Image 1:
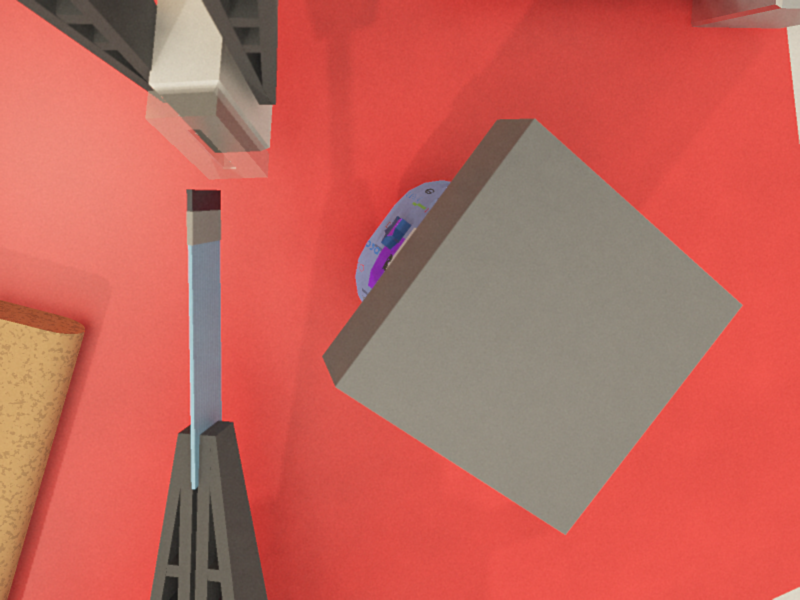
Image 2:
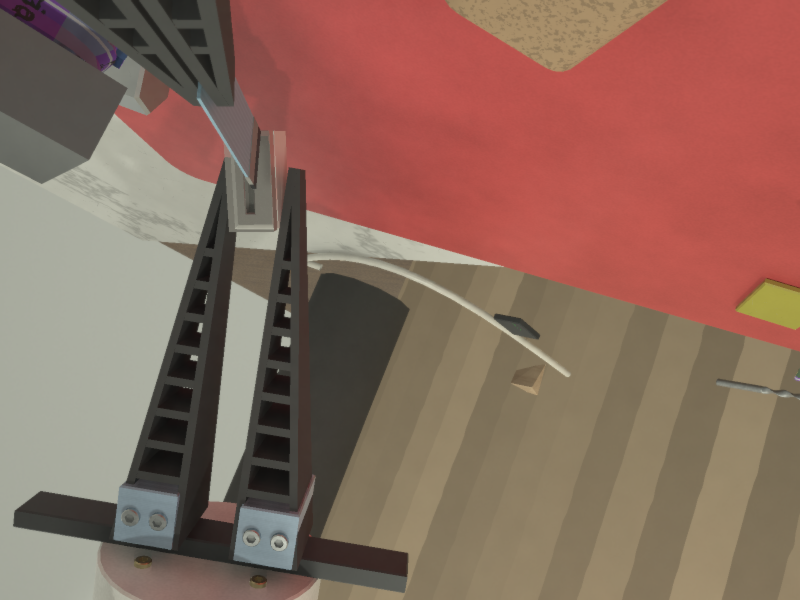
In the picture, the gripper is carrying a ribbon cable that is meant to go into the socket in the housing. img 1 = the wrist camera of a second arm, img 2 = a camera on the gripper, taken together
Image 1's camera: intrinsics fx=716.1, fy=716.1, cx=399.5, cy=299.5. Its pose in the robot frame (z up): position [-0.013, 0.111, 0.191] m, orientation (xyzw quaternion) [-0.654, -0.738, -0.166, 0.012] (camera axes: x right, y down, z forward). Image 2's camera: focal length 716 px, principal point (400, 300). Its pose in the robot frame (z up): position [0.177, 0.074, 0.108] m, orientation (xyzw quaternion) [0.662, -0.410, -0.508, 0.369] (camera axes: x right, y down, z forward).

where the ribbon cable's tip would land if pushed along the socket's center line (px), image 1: (206, 164)

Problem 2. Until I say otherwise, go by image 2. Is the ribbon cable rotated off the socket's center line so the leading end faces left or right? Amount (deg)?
left, 3°

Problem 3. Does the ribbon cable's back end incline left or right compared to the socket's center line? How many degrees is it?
right, 3°
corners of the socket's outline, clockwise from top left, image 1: (186, 130), (199, 130), (234, 168), (223, 168)

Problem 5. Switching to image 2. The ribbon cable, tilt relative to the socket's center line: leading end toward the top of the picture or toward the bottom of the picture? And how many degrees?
down, 21°

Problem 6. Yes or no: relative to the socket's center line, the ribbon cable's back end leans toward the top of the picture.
yes
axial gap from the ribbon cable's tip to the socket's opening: 5 mm

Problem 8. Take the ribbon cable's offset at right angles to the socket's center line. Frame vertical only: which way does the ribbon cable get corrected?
Toward the bottom

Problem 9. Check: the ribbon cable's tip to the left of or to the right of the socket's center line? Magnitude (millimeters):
right, 4 mm

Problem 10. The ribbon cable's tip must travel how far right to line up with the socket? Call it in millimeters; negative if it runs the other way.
-4
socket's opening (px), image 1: (212, 150)
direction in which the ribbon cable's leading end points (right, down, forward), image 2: [-0.03, 0.13, 0.99]
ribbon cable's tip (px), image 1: (204, 189)
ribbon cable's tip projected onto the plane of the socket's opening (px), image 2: (260, 159)
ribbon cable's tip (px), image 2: (256, 159)
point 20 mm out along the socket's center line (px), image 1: (203, 256)

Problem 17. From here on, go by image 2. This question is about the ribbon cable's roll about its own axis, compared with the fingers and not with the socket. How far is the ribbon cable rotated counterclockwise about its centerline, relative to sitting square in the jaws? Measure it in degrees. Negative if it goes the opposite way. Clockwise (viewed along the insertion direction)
-3
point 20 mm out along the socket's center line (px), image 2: (228, 187)
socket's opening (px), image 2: (248, 182)
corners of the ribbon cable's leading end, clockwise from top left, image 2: (256, 131), (260, 131), (256, 189), (252, 188)
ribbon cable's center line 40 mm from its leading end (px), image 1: (206, 394)

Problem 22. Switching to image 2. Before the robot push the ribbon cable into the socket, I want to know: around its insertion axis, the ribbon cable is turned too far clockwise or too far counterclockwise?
Too far clockwise

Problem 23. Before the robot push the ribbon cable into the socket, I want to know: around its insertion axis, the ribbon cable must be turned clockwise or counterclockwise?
Counterclockwise
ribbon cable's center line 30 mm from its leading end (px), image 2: (232, 114)

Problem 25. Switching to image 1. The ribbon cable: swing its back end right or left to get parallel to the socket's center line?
left
